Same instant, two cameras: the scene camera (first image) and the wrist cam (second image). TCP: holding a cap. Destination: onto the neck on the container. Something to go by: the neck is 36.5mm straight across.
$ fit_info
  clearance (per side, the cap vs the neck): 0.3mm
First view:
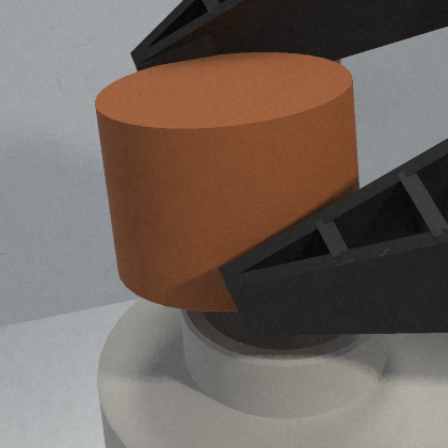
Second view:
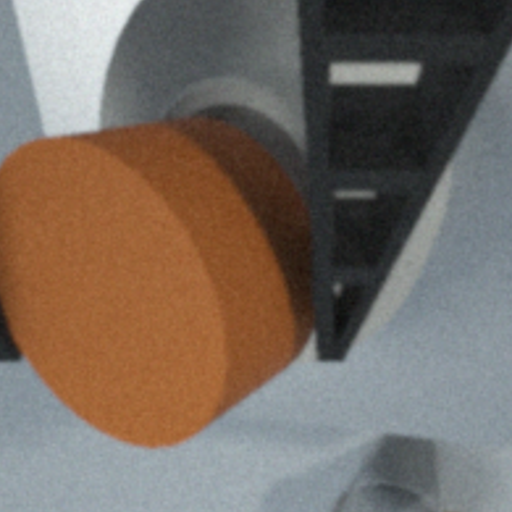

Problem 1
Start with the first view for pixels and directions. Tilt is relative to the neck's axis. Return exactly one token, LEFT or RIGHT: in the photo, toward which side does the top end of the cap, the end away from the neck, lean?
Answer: LEFT

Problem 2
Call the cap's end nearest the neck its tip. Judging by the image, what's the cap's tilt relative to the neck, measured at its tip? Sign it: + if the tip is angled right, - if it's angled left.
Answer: 3°

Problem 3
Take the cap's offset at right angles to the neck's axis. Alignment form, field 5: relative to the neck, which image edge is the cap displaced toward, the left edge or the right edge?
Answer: Left edge

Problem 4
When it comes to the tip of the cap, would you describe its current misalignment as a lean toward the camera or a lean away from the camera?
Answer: Toward

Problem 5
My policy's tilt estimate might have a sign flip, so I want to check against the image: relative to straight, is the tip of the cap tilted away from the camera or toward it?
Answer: The tip is tilted toward the camera.

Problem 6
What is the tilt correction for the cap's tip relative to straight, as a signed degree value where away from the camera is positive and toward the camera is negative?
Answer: +12°
